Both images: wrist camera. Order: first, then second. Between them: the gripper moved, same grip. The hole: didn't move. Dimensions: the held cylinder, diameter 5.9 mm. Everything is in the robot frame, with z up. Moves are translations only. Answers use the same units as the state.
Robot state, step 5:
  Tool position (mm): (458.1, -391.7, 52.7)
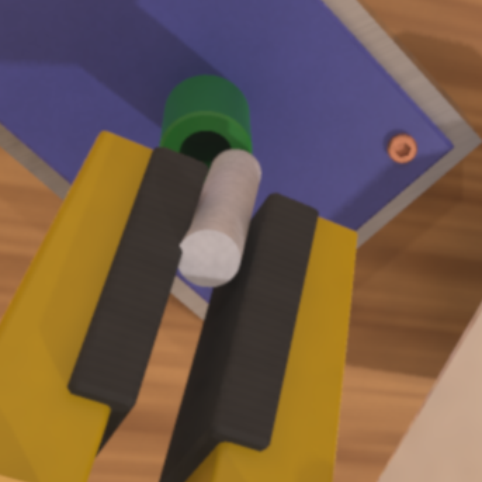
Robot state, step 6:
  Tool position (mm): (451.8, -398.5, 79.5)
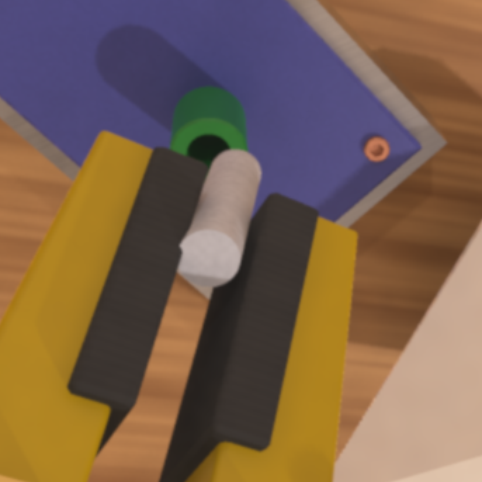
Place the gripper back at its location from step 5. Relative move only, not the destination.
(6.3, 6.8, -26.8)
